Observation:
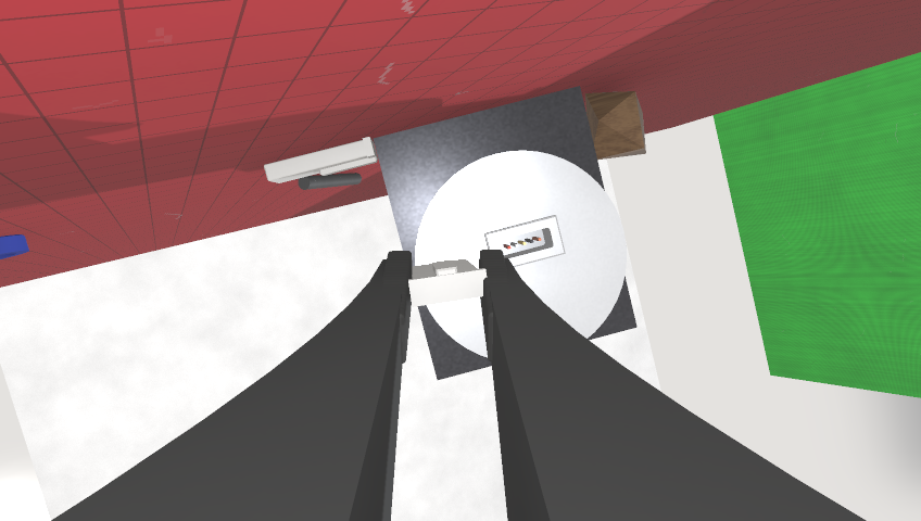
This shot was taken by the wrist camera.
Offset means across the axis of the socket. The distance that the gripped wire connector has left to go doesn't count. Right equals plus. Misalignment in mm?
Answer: -21.6 mm

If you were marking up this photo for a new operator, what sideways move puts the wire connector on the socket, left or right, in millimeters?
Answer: Right, 21.6 mm

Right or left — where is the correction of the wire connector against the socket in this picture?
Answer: Right

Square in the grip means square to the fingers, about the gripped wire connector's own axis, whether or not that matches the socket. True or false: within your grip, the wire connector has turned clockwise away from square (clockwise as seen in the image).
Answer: False

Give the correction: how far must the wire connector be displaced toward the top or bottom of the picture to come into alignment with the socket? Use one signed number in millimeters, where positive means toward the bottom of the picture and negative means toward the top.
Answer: -5.9 mm

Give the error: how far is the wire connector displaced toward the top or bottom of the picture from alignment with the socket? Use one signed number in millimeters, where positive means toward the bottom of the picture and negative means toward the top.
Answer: +5.9 mm

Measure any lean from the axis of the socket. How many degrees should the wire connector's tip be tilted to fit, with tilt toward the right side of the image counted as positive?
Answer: 2°

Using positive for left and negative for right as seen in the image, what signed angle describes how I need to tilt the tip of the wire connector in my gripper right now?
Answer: -2°

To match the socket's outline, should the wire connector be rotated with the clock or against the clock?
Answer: against

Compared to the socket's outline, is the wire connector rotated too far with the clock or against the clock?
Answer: with

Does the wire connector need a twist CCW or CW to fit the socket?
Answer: It needs a 6° twist CCW.
